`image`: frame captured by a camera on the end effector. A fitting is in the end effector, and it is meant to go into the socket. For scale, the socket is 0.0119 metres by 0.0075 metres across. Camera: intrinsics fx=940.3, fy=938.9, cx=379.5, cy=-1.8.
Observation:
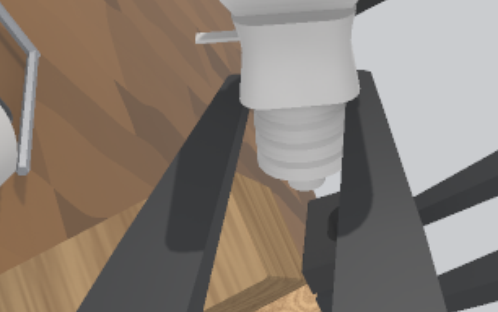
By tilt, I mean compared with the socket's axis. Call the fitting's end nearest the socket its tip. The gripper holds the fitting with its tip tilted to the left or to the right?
The tip is tilted to the left.
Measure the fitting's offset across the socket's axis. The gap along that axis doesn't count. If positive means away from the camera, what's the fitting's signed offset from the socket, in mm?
-5 mm
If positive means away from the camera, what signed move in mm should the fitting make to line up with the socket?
+5 mm
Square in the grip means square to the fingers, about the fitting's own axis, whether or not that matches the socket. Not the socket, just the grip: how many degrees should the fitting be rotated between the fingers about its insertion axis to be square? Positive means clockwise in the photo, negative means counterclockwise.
6°
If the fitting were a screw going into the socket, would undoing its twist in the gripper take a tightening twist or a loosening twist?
It would take a tightening twist of 6 degrees.
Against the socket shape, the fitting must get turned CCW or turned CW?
CW
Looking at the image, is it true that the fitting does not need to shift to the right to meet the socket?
No
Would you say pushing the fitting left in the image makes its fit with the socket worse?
Yes
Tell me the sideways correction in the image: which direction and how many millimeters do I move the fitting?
Right, 3 mm
